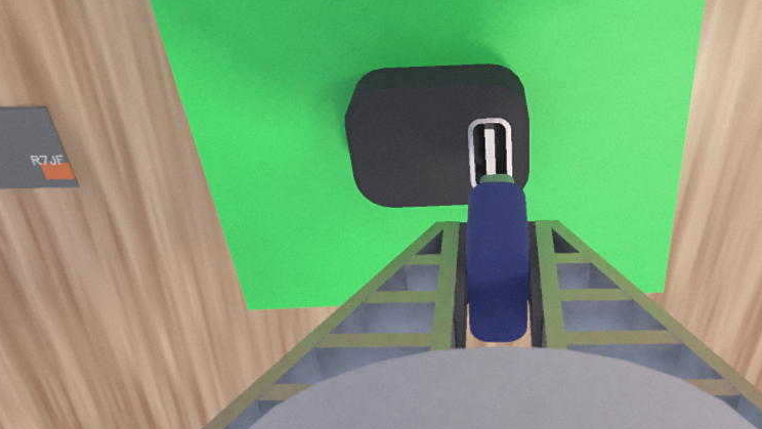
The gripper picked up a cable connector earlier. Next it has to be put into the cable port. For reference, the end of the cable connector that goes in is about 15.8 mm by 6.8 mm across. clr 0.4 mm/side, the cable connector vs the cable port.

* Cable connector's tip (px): (497, 207)
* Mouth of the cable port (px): (490, 156)
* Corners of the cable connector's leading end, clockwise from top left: (479, 173), (514, 173), (513, 238), (481, 239)
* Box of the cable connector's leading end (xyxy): [479, 173, 514, 239]
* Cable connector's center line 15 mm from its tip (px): (497, 251)
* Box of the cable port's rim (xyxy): [472, 122, 507, 188]
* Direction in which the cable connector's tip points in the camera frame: [-0.01, -0.63, 0.78]
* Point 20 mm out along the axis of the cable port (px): (492, 200)
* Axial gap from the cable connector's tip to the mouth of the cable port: 23.2 mm
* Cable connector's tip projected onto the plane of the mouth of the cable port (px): (494, 155)

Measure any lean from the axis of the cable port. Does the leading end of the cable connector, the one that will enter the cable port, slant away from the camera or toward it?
toward

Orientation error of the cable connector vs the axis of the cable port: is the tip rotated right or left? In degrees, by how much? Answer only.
1° right

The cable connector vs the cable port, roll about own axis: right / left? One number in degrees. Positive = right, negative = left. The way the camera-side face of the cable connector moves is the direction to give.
1

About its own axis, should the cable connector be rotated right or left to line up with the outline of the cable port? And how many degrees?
1° left
